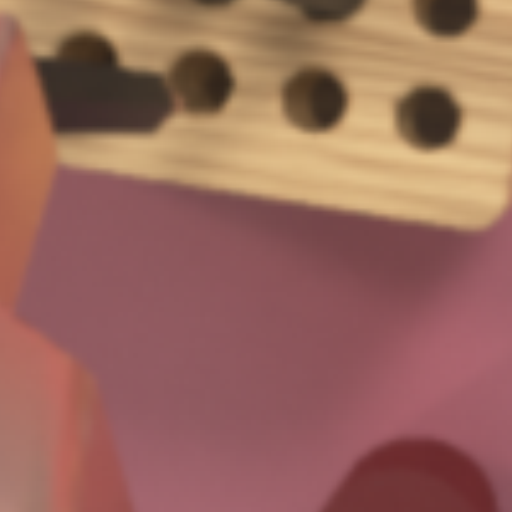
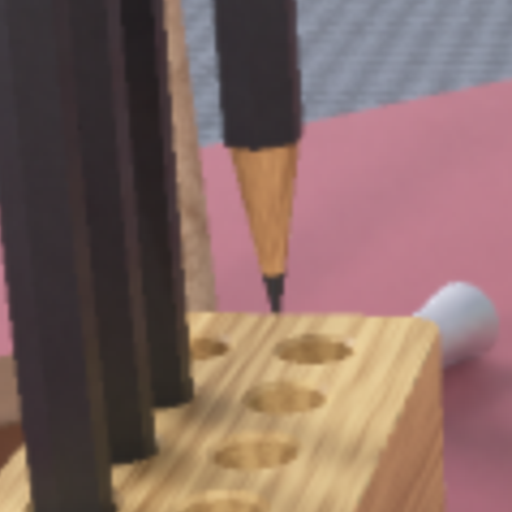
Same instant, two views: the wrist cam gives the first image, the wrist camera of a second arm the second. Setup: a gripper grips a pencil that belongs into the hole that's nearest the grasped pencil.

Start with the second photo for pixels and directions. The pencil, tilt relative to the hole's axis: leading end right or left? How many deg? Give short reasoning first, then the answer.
Leading end at (276,313)
30 mm back along its center line: (258,58)
If it were straight, that would be at (261,56)
The difference has a component of 3.8 px left
At about 9.19 px/mm, that's 3.8 / 9.19 = 0.4 mm
Its tail end leans asin(0.4 / 30) = 1° that way, so its leading end points right
Final answer: Right, 1°
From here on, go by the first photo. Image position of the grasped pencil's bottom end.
(184,104)
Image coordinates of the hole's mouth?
(199,82)
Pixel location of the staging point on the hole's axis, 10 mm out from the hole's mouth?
(182,81)
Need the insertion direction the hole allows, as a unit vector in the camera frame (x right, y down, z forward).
[-0.01, -0.02, 1.00]
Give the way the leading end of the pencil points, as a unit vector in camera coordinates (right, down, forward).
[0.02, -0.01, 1.00]
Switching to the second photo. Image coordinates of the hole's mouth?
(255,450)
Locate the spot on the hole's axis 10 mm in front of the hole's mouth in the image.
(249,369)
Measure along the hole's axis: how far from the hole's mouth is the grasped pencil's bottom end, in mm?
16.1 mm
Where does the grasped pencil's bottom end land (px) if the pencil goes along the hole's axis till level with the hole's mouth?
(284,443)
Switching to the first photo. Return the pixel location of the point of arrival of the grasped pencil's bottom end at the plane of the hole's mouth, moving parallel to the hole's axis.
(211,105)
